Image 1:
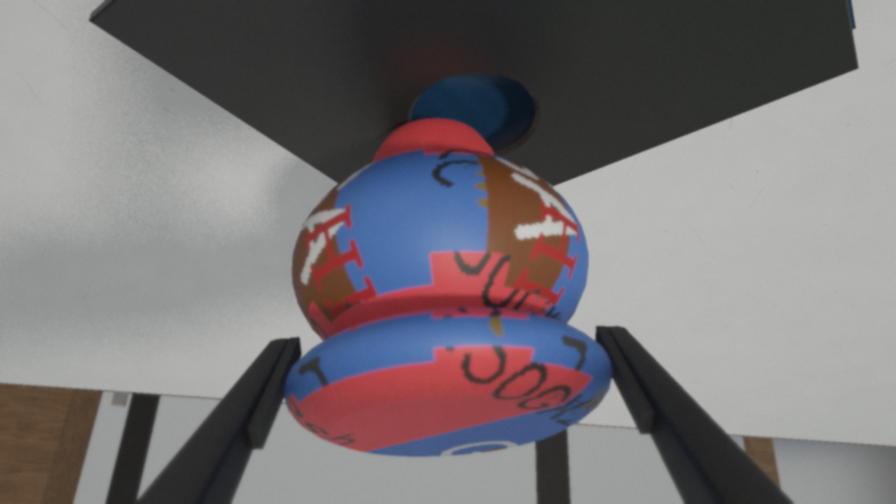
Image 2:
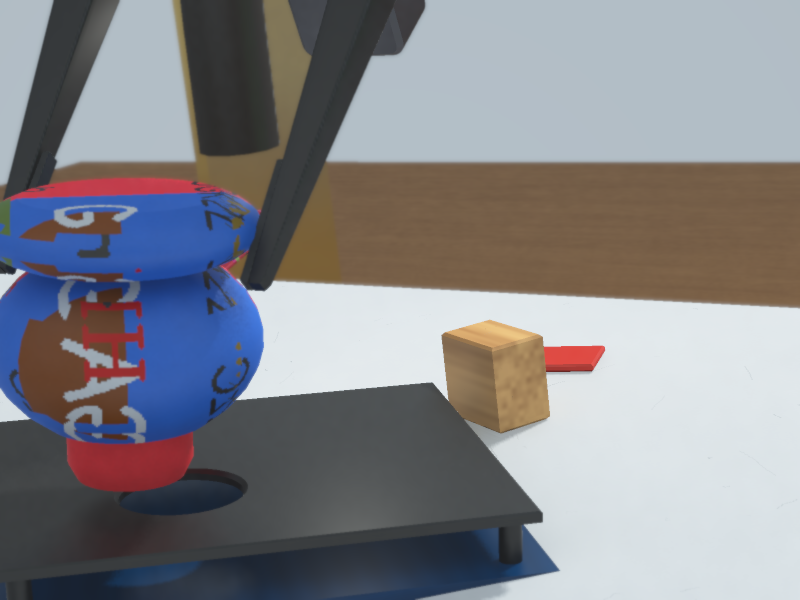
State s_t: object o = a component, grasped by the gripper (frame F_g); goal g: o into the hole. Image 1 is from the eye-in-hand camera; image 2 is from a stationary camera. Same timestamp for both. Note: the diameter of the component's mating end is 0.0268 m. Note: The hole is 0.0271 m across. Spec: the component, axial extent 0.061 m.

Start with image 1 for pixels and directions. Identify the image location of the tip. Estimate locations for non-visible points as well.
[433, 153]

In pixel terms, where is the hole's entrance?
[473, 120]

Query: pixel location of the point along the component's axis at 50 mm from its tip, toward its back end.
[447, 370]

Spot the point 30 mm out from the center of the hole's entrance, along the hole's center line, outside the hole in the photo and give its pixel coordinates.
[482, 240]

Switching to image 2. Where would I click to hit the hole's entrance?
[181, 490]

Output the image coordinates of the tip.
[131, 472]

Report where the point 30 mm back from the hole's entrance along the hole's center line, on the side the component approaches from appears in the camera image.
[172, 357]

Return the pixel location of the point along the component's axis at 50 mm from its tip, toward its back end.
[123, 245]

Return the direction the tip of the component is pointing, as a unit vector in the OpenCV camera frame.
[-0.01, 0.97, 0.24]

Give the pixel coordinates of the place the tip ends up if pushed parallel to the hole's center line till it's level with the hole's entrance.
[133, 494]

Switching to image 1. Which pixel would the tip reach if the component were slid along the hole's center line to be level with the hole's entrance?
[432, 136]

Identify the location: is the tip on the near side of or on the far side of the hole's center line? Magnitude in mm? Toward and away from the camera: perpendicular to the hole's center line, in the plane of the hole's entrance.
Far side, 4.6 mm

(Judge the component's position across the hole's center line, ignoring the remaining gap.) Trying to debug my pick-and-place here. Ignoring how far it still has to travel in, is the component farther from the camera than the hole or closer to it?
Farther

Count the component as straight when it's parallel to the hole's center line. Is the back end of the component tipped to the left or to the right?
right
